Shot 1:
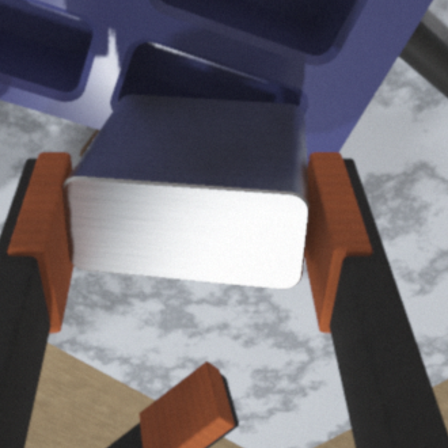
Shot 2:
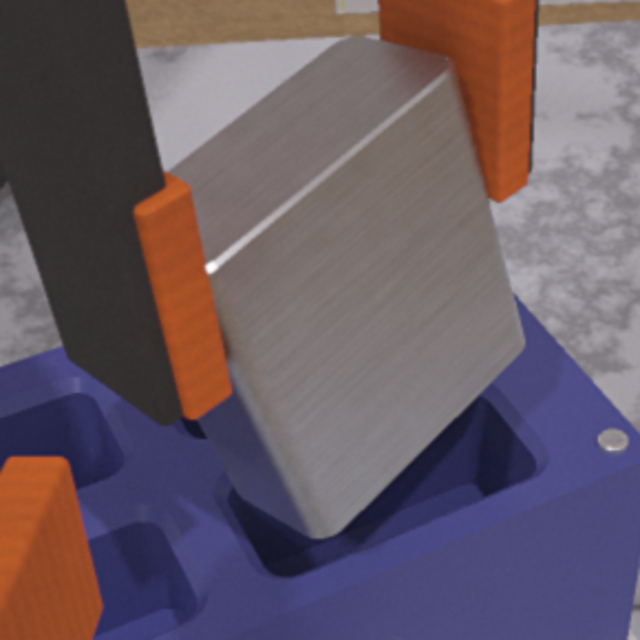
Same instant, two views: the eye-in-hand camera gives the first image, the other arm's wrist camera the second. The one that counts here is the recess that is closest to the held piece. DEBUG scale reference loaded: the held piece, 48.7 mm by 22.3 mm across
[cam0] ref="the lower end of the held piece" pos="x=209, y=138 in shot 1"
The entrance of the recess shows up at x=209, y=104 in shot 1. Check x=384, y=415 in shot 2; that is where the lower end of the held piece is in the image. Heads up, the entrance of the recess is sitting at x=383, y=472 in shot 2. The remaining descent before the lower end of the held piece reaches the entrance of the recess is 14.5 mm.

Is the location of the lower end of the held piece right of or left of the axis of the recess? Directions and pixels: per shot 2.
right
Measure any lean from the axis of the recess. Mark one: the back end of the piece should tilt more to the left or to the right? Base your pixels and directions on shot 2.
right
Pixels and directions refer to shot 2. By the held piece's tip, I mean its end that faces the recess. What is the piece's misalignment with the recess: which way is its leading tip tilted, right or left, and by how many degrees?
Right, 13 degrees
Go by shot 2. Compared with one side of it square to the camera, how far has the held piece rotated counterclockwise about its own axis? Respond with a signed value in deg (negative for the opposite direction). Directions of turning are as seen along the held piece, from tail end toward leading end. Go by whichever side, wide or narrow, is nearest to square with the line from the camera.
+32
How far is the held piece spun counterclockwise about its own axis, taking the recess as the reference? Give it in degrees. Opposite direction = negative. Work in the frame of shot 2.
+20
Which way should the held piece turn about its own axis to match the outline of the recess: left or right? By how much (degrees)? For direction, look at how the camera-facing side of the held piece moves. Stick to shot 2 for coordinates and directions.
left, 20°
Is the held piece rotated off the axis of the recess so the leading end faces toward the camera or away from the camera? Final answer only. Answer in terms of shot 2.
toward
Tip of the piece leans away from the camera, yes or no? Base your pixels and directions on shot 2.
No
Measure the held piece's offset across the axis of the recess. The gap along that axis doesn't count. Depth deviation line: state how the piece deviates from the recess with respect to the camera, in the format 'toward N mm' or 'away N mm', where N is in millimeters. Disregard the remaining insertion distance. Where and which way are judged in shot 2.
toward 1 mm
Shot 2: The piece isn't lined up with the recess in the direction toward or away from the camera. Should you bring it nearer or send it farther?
Farther
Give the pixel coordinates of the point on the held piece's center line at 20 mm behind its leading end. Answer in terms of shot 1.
x=200, y=171
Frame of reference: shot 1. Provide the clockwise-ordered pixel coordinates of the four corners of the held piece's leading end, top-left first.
x=120, y=95, x=304, y=105, x=296, y=180, x=123, y=168
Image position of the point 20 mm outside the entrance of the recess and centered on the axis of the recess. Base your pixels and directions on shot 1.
x=211, y=144
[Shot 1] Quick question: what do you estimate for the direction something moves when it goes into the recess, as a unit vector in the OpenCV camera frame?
[0.00, -0.62, 0.79]
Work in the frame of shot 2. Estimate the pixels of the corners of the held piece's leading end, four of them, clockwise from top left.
x=232, y=490, x=434, y=303, x=531, y=341, x=325, y=545
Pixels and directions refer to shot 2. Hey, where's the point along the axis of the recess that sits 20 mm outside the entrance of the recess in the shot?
x=375, y=383
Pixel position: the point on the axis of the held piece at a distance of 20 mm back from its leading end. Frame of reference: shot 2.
x=346, y=317
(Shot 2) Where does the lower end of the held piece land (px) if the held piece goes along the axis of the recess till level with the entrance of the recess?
x=389, y=477
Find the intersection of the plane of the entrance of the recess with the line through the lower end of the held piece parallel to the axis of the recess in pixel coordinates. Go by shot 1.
x=208, y=109
